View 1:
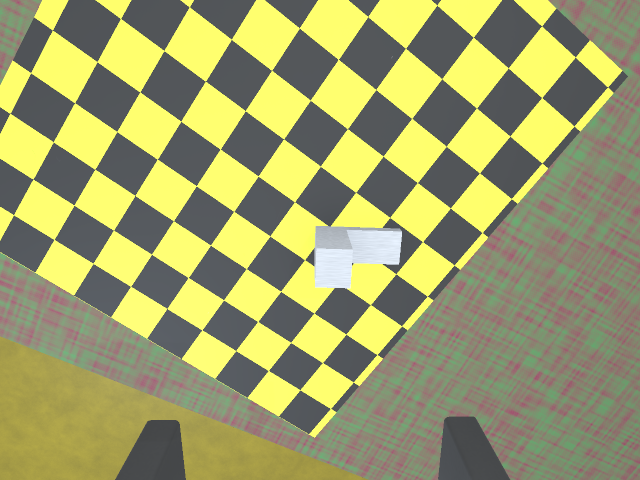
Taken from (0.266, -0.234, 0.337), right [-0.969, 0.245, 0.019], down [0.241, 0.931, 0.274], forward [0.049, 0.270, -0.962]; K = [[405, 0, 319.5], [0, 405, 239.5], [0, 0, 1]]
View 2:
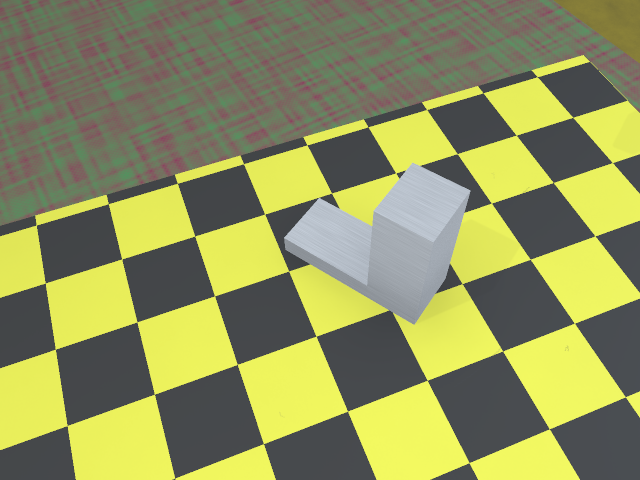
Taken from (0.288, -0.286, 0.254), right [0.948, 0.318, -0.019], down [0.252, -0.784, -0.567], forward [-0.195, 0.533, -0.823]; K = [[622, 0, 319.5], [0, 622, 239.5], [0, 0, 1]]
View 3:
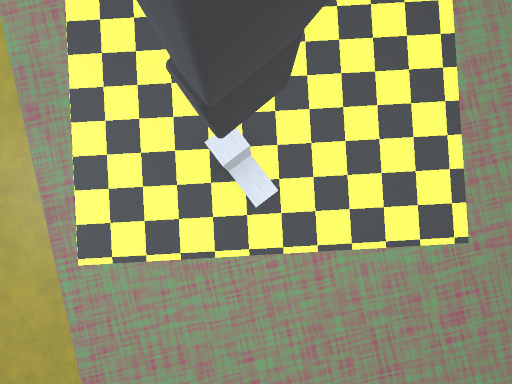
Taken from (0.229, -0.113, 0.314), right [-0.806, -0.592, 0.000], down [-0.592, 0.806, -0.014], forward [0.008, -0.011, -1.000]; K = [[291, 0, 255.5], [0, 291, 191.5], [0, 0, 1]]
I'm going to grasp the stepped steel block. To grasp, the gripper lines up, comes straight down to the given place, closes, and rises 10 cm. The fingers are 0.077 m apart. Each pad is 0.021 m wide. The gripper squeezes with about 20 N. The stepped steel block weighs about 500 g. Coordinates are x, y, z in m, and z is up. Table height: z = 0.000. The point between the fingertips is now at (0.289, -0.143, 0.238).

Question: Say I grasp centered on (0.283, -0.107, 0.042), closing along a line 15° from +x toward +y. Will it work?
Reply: No
